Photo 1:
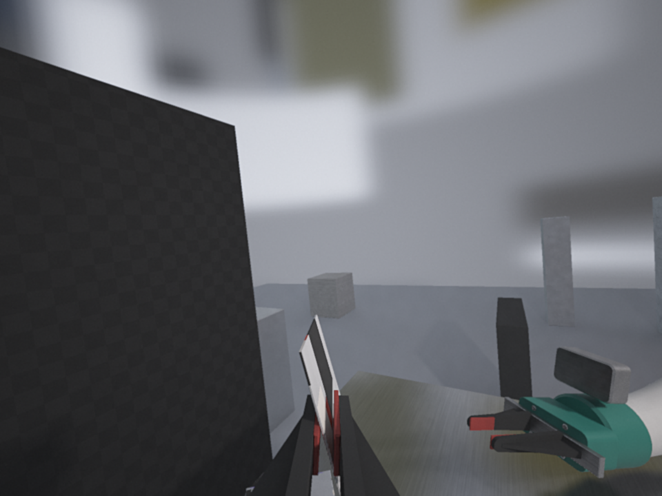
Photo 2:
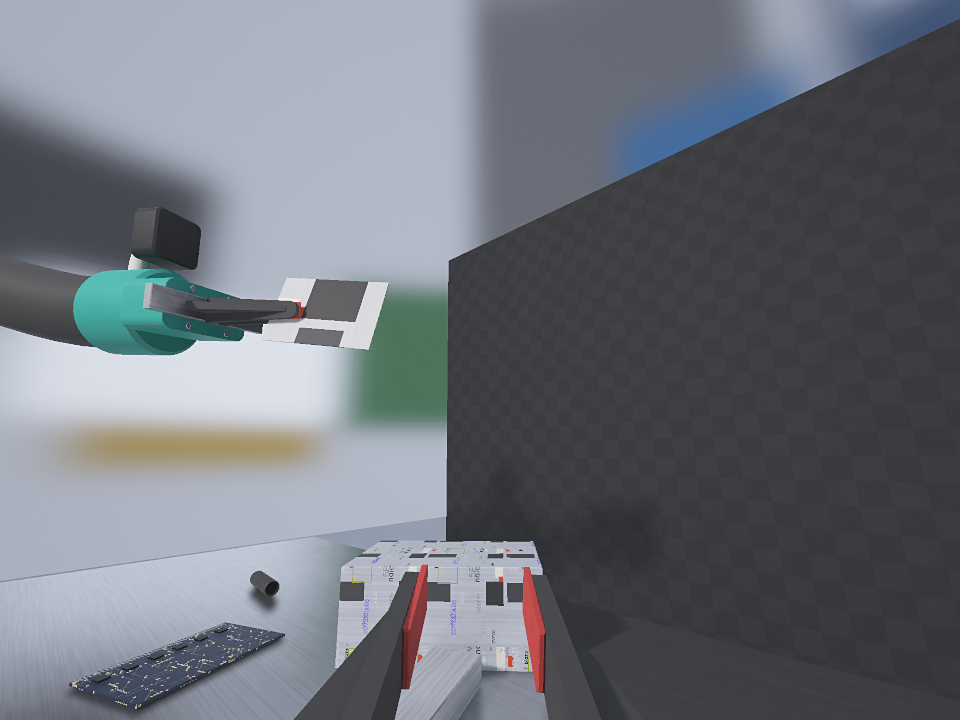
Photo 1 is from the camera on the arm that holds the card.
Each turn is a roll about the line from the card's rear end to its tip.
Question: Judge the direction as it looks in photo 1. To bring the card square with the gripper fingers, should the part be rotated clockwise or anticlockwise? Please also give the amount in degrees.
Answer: 18° clockwise
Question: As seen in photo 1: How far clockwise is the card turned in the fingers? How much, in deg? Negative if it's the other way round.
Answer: -18
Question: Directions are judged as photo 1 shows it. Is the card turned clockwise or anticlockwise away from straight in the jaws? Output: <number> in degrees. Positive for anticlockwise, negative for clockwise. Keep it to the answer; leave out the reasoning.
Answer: 18
